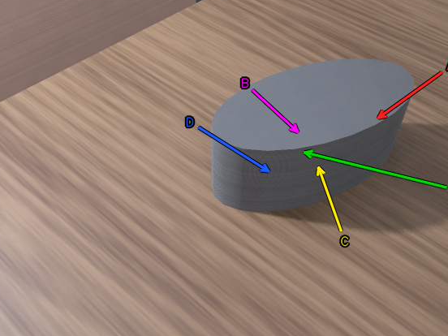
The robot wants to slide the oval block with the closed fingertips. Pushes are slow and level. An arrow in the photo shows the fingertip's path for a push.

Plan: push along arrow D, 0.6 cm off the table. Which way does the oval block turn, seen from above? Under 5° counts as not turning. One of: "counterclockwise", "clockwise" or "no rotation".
counterclockwise
